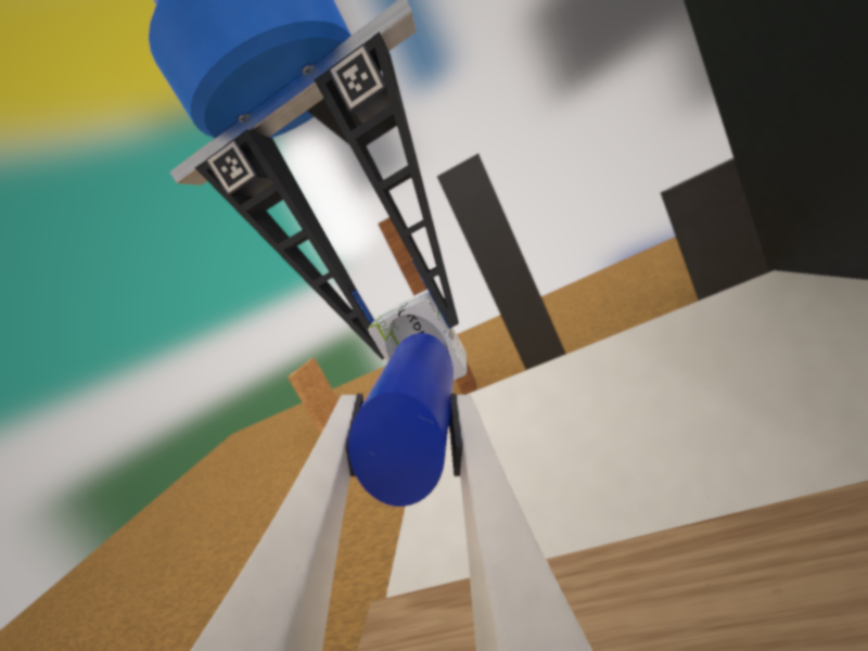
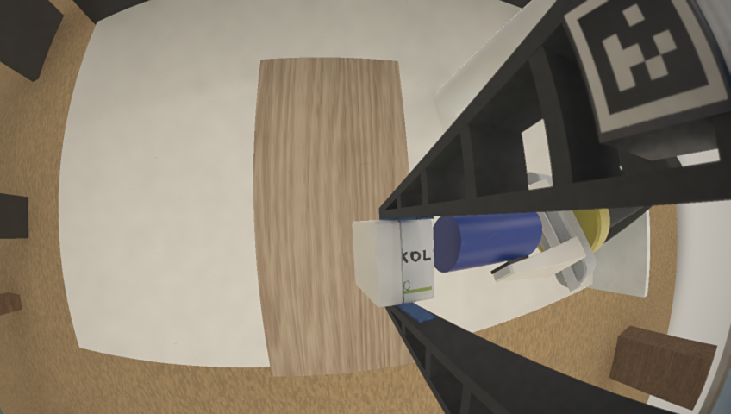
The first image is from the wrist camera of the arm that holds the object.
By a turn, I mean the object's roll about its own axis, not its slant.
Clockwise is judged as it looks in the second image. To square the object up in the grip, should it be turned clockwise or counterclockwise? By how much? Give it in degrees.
Clockwise, 2°
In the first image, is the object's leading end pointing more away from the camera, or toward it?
Away
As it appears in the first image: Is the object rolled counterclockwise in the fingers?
No
